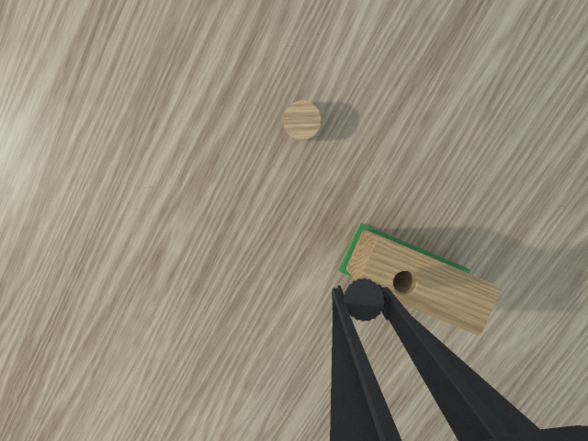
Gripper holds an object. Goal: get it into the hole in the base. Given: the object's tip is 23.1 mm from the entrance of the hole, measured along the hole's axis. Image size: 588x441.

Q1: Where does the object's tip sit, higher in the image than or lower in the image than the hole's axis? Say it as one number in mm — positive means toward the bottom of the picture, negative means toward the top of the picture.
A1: -2.8
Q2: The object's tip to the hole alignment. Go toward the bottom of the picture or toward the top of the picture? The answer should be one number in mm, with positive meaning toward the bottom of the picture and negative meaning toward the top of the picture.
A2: +2.8
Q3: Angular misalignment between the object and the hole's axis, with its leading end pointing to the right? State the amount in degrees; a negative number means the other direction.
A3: +12.1
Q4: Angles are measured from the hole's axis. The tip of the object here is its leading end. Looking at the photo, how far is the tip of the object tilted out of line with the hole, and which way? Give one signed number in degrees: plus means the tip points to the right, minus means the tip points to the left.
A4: 12.1°
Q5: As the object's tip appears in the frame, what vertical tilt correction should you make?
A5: Tip tilted up
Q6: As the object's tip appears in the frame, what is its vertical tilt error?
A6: Tip tilted down
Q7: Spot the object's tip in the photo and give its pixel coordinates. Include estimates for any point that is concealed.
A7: (363, 287)
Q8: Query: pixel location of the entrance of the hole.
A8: (405, 282)
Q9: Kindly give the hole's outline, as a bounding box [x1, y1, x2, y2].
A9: [393, 271, 416, 294]
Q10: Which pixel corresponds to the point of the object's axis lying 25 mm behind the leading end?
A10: (363, 291)
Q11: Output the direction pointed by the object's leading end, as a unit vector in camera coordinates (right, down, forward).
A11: [0.19, 0.10, 0.98]
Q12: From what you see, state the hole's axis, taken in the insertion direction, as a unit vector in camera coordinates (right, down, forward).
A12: [-0.02, -0.07, 1.00]
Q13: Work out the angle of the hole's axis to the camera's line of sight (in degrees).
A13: 22.6°
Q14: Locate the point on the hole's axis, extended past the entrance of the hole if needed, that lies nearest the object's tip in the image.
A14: (418, 292)
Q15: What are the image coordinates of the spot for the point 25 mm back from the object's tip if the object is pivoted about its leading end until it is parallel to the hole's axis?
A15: (374, 300)
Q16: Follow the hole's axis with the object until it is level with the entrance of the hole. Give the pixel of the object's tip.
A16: (356, 278)
